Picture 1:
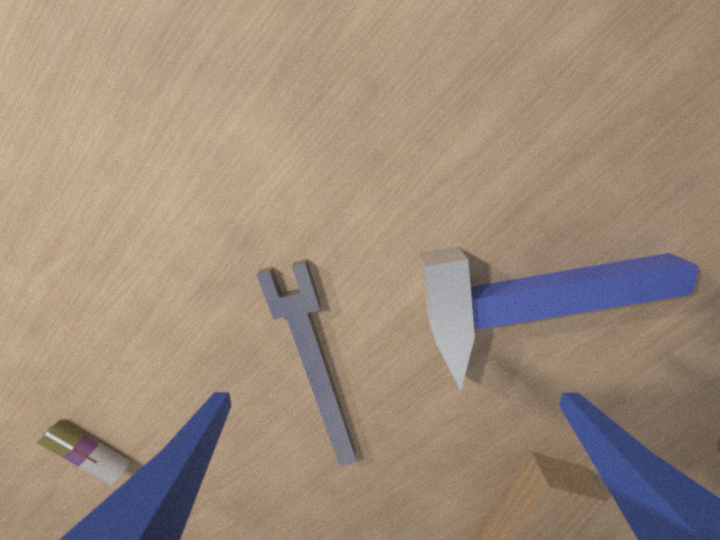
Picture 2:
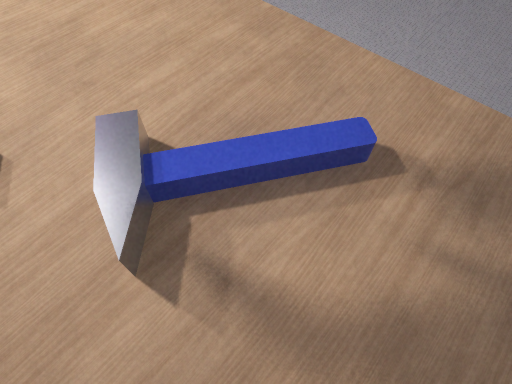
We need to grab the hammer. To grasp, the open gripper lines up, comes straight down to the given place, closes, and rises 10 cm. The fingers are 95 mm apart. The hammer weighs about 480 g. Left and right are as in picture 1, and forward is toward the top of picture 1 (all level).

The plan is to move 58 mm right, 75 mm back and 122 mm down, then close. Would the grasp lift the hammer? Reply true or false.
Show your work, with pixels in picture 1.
Open fingertips: (389, 357) and (528, 357)
Their height above the table: 32 mm
Way in: clear.
Between the pads: nothing. They close 5 mm short of it.
Answer: false
